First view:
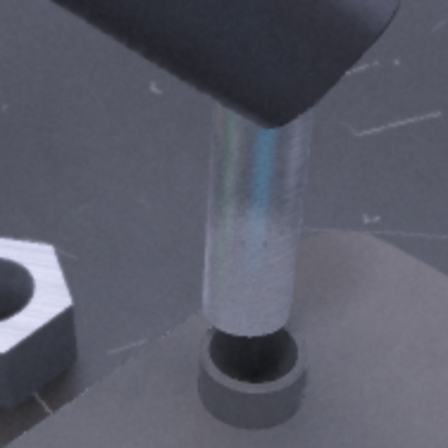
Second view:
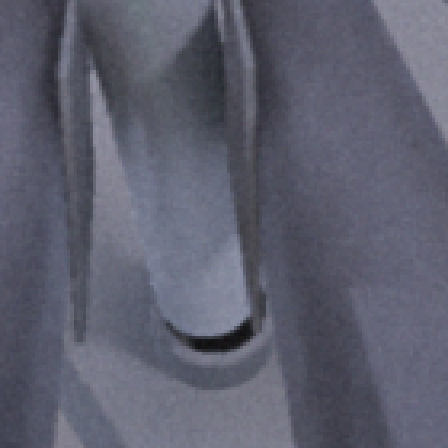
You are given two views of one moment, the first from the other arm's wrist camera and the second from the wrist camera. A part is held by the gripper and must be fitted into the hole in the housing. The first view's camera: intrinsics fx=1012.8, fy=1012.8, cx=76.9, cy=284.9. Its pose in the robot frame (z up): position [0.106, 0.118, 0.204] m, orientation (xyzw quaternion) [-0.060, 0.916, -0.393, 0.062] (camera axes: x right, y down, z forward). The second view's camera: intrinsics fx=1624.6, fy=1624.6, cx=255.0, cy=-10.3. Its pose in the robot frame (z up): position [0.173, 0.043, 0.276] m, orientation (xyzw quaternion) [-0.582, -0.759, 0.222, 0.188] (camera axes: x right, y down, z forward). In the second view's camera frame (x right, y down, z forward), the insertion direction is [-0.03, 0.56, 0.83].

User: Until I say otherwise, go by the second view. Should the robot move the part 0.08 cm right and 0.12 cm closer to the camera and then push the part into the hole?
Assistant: Not yet. That move goes the wrong way. Tilt the part's tail end 5 deg right and 2 deg closer to the camera, pivoting on its tip. Move the part 0.08 cm right and 0.12 cm farther from the camera. Then guide it straight in.
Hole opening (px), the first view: [253, 350]
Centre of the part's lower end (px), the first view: [245, 308]
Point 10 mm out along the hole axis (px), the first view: [257, 295]
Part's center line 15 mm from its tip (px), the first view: [254, 209]
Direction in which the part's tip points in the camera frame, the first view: [0.03, 0.79, 0.61]
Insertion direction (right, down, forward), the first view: [0.07, 0.73, 0.68]
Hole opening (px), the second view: [214, 304]
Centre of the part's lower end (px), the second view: [207, 288]
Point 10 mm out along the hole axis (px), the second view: [214, 267]
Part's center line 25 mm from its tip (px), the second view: [183, 173]
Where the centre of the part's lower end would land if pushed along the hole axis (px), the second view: [207, 314]
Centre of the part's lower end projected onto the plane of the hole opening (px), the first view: [243, 346]

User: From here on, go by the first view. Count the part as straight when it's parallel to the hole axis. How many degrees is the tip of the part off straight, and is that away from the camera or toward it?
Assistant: 6°, toward the camera

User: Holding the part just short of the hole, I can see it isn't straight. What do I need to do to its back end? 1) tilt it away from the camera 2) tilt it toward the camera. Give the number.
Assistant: 2
